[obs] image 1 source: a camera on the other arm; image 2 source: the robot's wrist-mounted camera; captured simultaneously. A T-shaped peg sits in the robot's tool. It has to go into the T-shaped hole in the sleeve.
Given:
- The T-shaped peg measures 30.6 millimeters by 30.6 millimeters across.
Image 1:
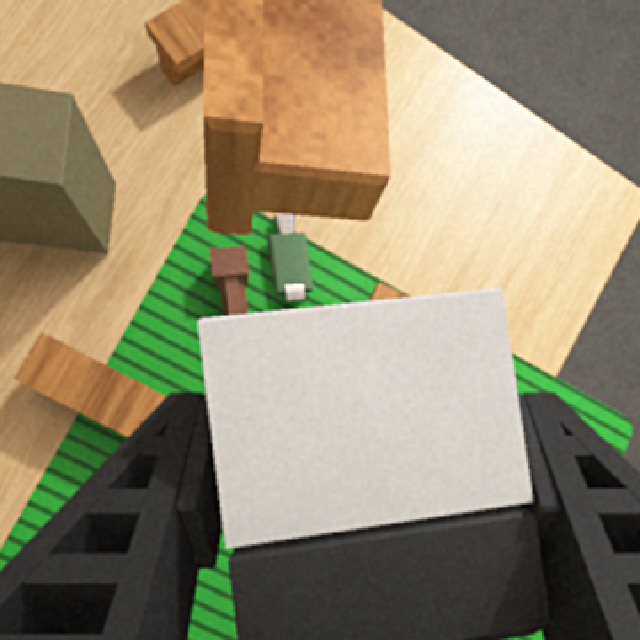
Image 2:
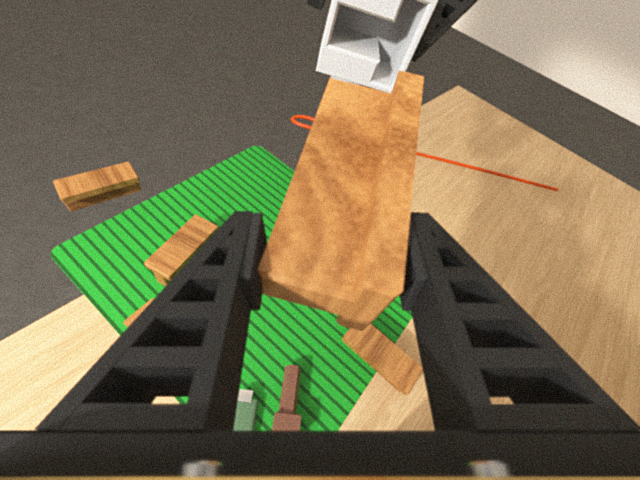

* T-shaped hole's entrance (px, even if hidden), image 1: (337, 335)
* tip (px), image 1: (295, 196)
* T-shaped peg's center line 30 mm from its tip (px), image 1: (293, 48)
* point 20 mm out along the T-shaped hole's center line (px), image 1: (320, 206)
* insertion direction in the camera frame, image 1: [0.13, 0.99, -0.03]
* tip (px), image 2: (367, 103)
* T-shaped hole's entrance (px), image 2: (371, 38)
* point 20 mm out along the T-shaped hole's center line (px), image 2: (373, 60)
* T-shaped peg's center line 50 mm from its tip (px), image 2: (341, 207)
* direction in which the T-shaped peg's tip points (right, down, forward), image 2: [0.23, -0.83, 0.51]
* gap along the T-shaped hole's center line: 27.3 mm
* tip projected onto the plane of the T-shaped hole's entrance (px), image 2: (366, 70)
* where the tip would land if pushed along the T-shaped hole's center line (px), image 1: (316, 351)
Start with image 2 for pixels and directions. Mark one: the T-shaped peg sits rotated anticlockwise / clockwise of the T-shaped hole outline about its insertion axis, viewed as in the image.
anticlockwise
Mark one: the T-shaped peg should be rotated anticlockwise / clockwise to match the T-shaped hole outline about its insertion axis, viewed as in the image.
clockwise
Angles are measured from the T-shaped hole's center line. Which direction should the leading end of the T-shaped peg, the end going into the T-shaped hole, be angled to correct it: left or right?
left
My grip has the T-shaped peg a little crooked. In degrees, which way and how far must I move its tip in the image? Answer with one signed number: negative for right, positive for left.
9°
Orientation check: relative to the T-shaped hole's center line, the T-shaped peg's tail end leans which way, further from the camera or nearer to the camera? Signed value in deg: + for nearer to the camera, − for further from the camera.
-4
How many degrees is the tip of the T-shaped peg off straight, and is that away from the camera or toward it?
4°, toward the camera
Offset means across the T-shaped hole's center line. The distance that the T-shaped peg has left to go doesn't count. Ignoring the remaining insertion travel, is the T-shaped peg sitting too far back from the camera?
Yes.
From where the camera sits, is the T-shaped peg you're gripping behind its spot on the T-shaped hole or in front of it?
Behind
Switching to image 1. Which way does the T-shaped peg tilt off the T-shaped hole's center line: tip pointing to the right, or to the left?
left
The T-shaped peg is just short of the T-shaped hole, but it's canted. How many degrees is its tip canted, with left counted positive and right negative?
+6°
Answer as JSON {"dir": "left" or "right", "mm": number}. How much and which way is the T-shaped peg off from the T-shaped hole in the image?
{"dir": "left", "mm": 3.8}
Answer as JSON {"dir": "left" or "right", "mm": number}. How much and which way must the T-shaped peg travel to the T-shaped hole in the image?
{"dir": "right", "mm": 3.8}
